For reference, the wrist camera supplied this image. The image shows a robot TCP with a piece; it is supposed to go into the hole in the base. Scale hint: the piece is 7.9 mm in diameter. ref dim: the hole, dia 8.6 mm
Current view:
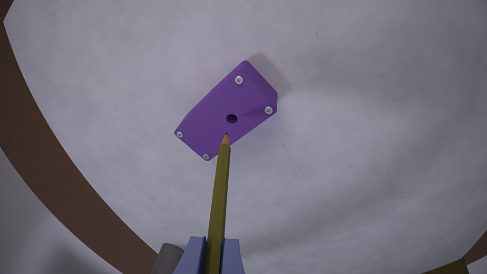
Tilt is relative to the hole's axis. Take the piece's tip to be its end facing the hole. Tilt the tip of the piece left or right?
Right

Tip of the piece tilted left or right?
Left

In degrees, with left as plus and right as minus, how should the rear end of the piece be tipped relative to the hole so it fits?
+8°
